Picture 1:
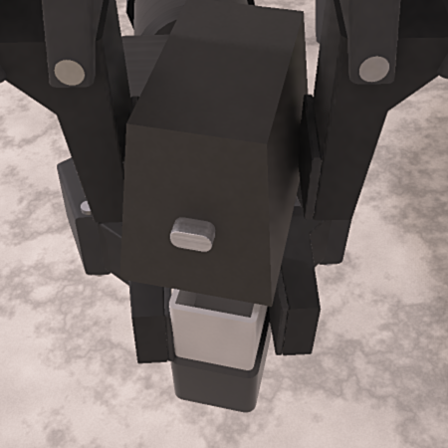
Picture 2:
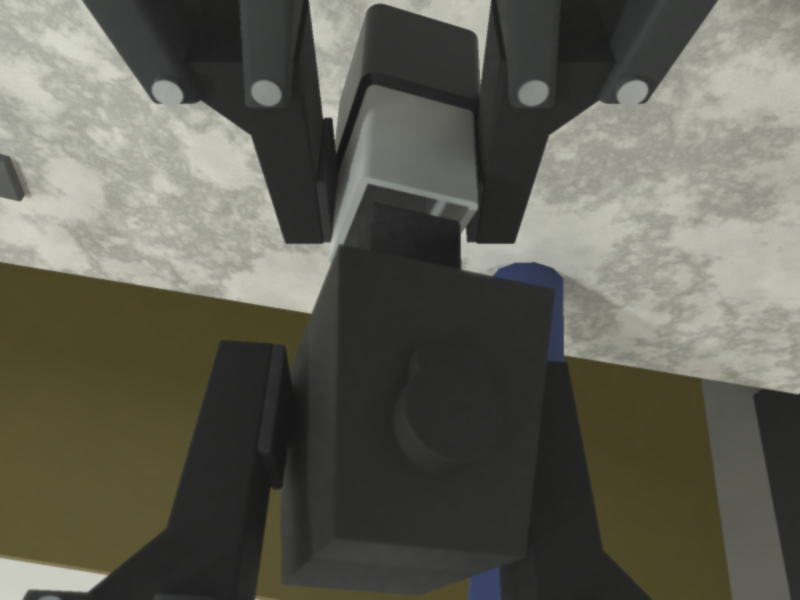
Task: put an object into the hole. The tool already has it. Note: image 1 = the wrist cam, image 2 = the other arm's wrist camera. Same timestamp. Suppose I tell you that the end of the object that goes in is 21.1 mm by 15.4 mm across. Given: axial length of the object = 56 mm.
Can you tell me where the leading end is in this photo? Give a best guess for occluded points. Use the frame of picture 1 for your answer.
x=224, y=260
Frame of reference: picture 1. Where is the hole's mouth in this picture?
x=223, y=271
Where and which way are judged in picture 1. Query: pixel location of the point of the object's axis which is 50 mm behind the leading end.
x=222, y=90
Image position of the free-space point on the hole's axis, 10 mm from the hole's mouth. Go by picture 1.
x=223, y=245
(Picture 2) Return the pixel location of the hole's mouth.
x=398, y=235
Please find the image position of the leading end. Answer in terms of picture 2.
x=399, y=244
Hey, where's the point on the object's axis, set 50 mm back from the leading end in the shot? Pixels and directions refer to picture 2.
x=387, y=529
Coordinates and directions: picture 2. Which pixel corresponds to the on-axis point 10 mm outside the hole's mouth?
x=397, y=280
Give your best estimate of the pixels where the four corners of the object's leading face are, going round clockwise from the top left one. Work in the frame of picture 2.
x=375, y=201, x=457, y=220, x=419, y=280, x=347, y=265
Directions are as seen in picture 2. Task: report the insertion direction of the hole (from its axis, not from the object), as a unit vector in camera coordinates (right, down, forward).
[0.03, -0.85, 0.52]
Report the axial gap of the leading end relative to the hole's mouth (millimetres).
3 mm
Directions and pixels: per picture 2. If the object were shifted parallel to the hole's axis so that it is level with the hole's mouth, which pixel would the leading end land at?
x=399, y=232
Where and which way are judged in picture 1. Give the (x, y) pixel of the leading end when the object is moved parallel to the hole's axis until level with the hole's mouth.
x=224, y=267
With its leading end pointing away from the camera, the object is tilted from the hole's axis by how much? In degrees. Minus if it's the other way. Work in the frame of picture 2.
0
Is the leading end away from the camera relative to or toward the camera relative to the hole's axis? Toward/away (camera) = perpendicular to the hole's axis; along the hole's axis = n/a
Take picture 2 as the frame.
Toward
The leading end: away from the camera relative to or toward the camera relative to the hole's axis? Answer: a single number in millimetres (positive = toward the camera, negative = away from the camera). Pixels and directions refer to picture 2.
1
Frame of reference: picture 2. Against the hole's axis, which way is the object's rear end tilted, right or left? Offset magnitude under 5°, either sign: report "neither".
neither
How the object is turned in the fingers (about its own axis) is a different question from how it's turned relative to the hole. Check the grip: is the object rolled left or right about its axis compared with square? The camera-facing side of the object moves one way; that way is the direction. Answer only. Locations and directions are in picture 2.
Right
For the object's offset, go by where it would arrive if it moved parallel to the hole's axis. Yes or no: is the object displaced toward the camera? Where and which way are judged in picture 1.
No
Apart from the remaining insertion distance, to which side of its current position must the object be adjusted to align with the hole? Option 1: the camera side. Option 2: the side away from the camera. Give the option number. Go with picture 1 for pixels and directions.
1
